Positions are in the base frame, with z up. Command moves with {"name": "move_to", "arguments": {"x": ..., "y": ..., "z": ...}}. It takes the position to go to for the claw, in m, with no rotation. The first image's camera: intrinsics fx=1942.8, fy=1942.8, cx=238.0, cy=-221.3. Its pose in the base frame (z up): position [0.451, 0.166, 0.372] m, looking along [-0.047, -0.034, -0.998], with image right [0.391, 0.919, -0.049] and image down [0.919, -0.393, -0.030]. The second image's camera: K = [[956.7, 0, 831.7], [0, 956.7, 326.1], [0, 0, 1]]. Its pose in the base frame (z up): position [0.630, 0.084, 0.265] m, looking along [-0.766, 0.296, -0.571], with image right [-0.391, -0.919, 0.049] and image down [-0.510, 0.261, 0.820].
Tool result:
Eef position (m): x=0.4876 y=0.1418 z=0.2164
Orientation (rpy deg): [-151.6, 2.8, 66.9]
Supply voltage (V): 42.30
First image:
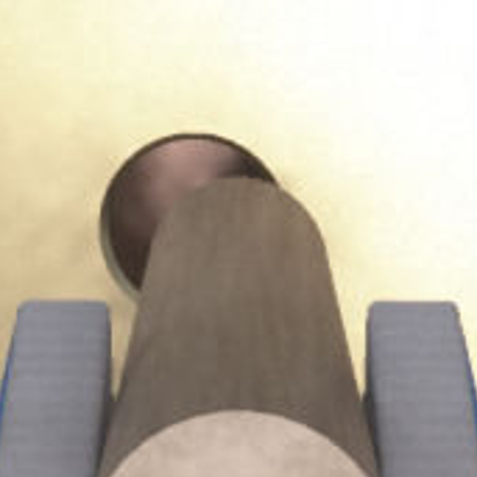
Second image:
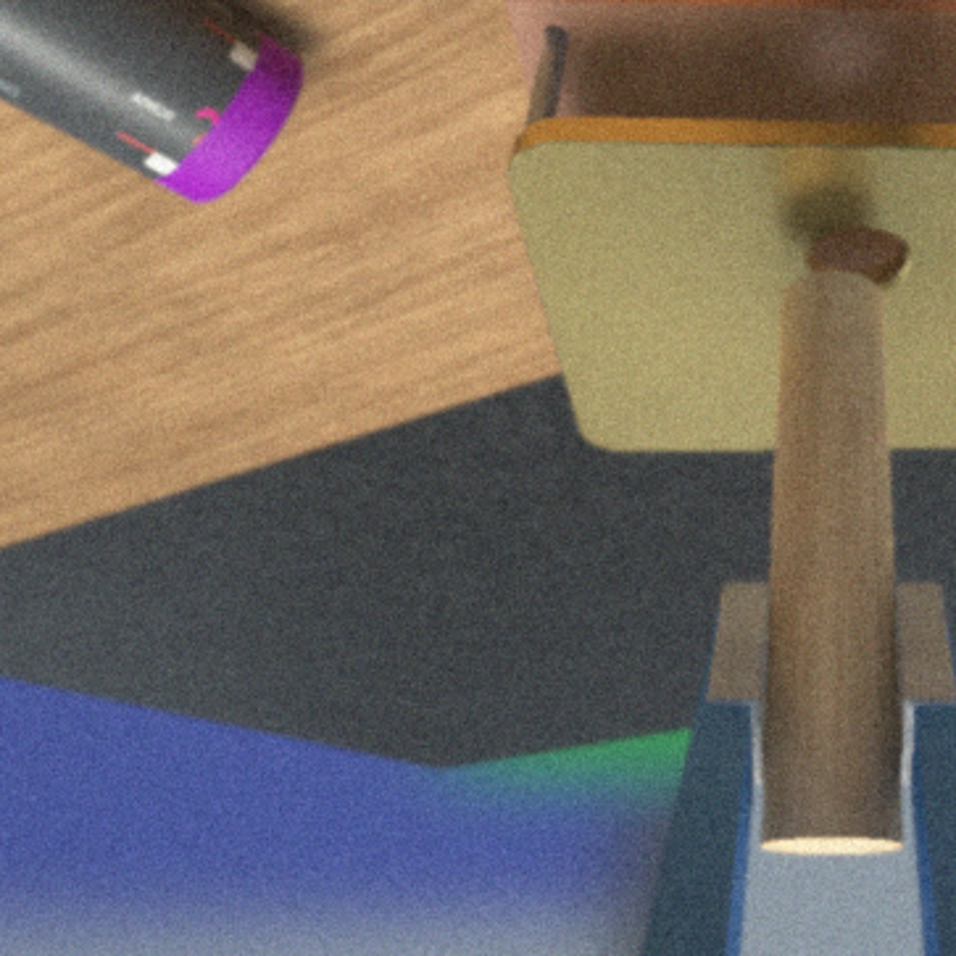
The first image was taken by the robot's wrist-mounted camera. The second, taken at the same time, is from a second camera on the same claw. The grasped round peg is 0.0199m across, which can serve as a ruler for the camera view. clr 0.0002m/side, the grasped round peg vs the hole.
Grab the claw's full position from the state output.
x=0.4876 y=0.1418 z=0.2164

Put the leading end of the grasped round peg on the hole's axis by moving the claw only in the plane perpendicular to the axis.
{"name": "move_to", "arguments": {"x": 0.4834, "y": 0.1373, "z": 0.2164}}

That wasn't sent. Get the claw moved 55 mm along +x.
{"name": "move_to", "arguments": {"x": 0.5426, "y": 0.1418, "z": 0.2164}}
